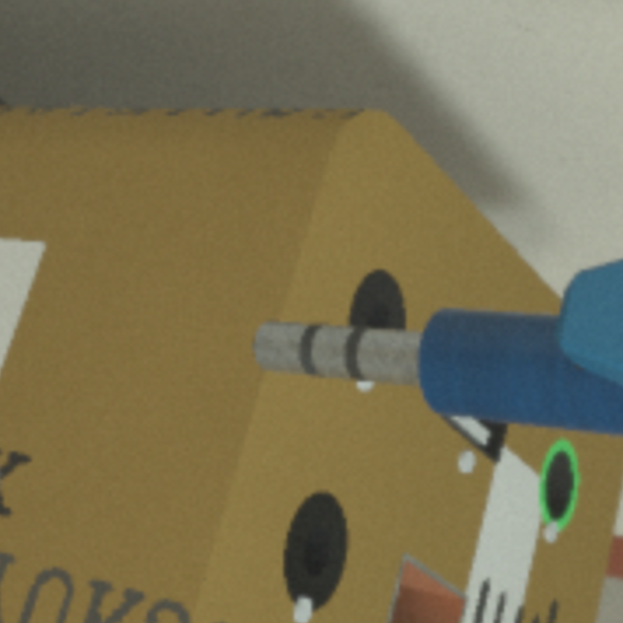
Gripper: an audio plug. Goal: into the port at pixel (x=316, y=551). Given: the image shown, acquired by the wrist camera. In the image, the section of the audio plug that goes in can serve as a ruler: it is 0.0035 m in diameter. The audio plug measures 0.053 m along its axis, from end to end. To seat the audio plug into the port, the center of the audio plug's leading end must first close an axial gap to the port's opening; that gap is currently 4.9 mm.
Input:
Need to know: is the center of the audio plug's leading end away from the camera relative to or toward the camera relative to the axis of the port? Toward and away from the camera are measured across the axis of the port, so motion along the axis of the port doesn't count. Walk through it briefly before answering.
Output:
Tip at [262, 345], port at [316, 551]
Gap along the axis ≈ 4.9 mm
Pushed straight in, it lands at [205, 337]
Its miss has a component of 140.0 px toward the camera
Scale that way ≈ 7.41 px/mm
Offset = 140.0 / 7.41 = 18.9 mm
Answer: Toward
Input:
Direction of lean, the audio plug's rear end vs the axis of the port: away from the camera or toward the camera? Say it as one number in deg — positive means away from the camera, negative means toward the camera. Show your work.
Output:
If it were straight, the audio plug would be seen about 56° from end-on
It's seen about 55° from end-on
Its rear end leans 56 - 55 = 1° toward the camera, so its tip points away from the camera
Answer: -1
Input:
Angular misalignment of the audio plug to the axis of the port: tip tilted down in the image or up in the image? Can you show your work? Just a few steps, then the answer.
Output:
Tip at [262, 345]
20 mm back along its center line: [535, 369]
If it were straight, that would be at [539, 382]
The difference has a component of 11.3 px up in the image
At about 16.58 px/mm, that's 11.3 / 16.58 = 0.7 mm
Its rear end leans asin(0.7 / 20) = 2° that way, so its tip points down in the image
Answer: Down
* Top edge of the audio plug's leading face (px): [265, 327]
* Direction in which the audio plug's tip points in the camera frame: [-0.70, 0.05, 0.71]
